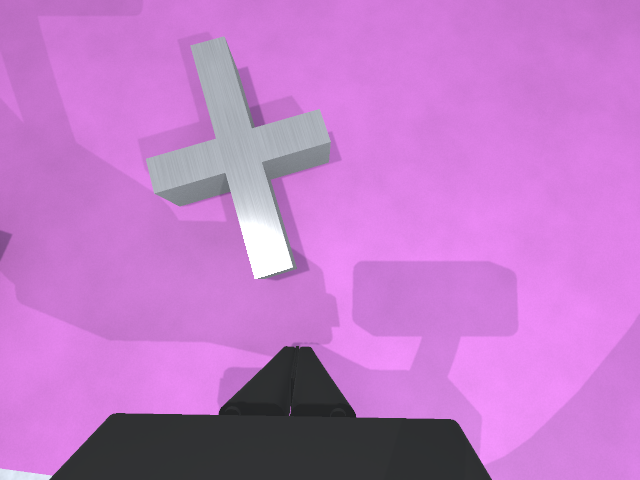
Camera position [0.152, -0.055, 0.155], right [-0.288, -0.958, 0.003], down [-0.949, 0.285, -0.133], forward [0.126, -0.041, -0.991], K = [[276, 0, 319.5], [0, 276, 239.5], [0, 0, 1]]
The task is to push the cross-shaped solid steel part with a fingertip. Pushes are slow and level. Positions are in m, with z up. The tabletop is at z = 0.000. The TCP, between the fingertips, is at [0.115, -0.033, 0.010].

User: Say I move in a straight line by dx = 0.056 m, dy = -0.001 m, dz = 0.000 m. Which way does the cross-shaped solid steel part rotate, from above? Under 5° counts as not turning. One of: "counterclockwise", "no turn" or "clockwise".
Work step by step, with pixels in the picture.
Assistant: The push goes from [297, 359] to [270, 252].
In the picture, it goes mostly up.
The center of mass is at [245, 160].
The push's line passes through the center of mass.
Pushing up, through the center of mass, slides it with almost no turn.
Answer: no turn
